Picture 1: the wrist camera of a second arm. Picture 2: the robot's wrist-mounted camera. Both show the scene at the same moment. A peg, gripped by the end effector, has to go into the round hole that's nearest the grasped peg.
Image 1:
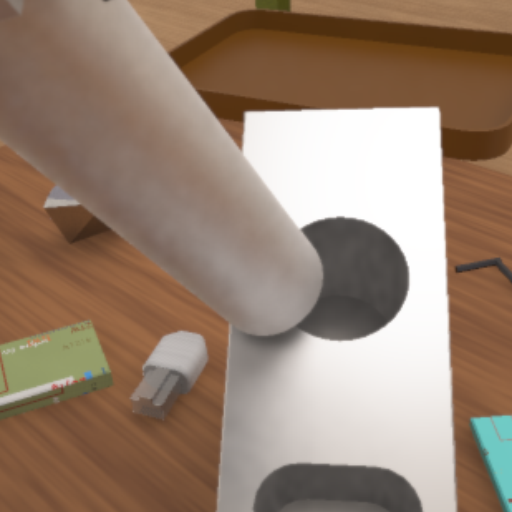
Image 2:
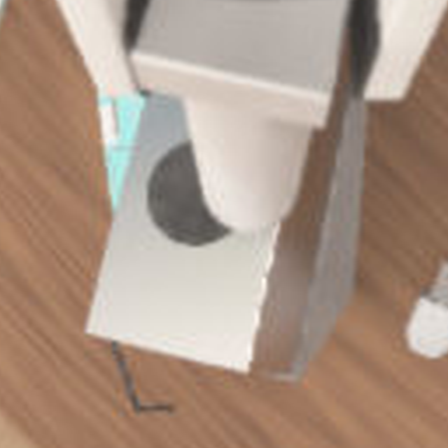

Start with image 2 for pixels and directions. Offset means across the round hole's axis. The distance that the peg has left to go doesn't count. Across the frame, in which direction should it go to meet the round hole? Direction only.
left
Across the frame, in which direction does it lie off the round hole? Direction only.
right
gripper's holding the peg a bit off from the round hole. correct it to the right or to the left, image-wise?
to the left
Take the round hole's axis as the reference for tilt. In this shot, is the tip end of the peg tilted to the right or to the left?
It's tilted to the left.
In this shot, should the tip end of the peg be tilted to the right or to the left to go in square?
It should be tilted to the right.
